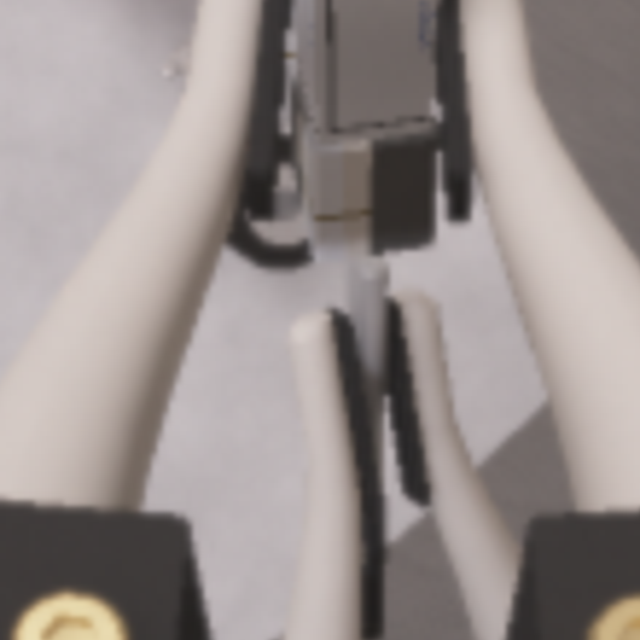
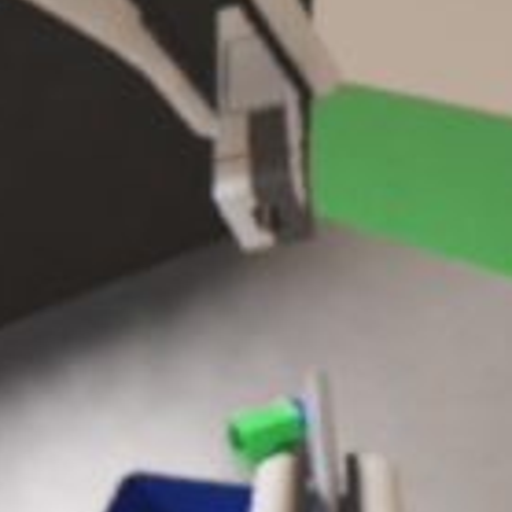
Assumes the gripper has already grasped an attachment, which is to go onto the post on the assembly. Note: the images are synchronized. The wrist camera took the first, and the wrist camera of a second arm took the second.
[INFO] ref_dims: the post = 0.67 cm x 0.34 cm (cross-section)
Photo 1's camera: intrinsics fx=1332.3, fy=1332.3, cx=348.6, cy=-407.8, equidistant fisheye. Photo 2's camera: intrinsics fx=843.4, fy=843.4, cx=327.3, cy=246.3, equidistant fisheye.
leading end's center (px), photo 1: (360,202)
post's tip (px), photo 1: (366,254)
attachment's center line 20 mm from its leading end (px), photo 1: (361,45)
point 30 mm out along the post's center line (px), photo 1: (368,54)
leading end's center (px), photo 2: (267,218)
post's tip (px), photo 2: (315,376)
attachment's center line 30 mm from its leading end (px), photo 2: (258,73)
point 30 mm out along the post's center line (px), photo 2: (299,205)
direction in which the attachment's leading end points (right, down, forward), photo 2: [0.09, 0.82, -0.56]
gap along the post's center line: 20.5 mm
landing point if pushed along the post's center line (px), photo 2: (276,346)
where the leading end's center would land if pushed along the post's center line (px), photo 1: (360,330)
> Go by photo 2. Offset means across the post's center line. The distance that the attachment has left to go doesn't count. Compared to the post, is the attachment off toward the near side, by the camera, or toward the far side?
Toward the near side, 9.9 mm.
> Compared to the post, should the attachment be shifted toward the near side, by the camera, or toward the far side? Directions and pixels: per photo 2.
Toward the far side, 9.9 mm.
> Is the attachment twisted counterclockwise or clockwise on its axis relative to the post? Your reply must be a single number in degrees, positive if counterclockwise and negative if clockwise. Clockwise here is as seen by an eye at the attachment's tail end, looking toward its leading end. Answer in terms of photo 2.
-15
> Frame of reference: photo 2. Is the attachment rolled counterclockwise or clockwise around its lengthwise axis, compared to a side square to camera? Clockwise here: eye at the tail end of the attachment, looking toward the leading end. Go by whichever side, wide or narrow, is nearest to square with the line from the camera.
clockwise
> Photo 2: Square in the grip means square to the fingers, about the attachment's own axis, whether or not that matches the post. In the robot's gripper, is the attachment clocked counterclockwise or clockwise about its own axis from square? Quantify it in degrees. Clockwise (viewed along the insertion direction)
counterclockwise, 11°
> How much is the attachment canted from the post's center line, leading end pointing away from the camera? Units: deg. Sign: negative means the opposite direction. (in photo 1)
0
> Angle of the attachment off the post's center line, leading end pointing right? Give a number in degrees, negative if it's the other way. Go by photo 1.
0
